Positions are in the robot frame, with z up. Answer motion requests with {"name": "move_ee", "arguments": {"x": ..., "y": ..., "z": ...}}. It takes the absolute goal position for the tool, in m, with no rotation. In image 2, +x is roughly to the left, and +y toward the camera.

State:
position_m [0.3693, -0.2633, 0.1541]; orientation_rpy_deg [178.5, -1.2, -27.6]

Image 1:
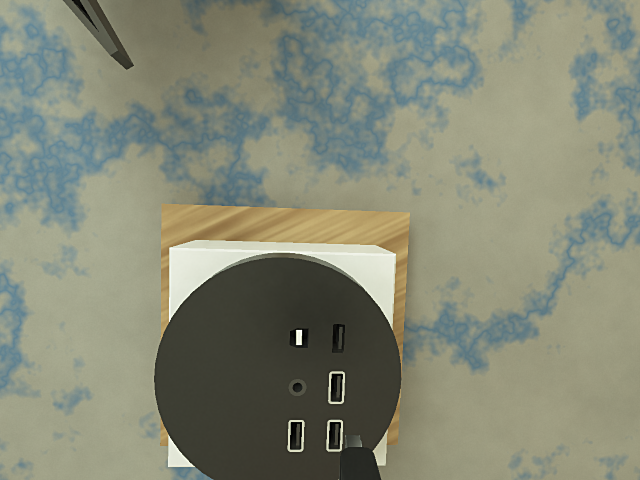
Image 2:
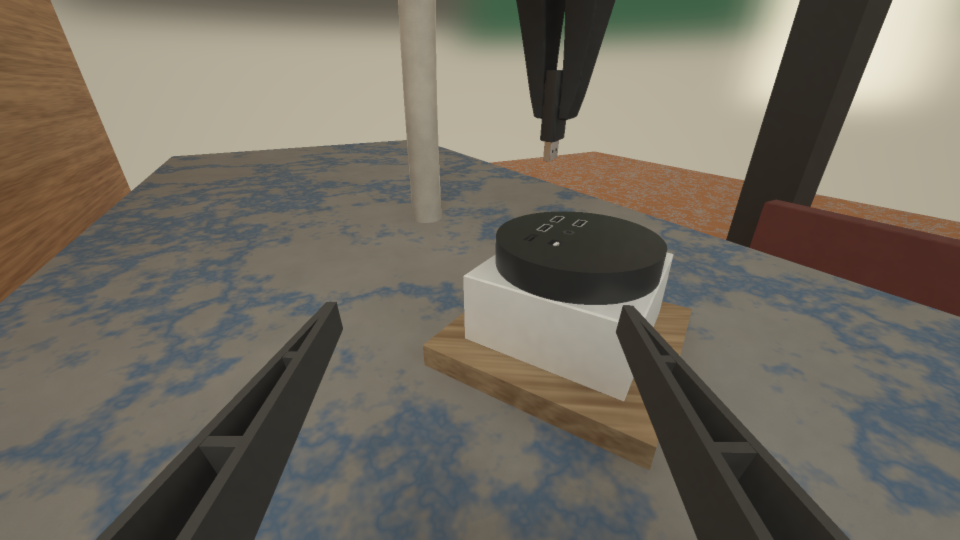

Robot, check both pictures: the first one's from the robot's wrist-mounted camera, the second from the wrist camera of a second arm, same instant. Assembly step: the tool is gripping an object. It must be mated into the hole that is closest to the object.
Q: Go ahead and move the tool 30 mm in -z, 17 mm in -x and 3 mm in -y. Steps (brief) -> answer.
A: Now at [0.3693, -0.2633, 0.1541]
Move by [-0.0170, -0.0030, -0.0300]
x: 0.3693 - 0.0170 = 0.3523
y: -0.2633 - 0.0030 = -0.2663
z: 0.1541 - 0.0300 = 0.1241
=> {"name": "move_ee", "arguments": {"x": 0.3523, "y": -0.2663, "z": 0.1241}}
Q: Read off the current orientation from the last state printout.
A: [178.5, -1.2, -27.6]
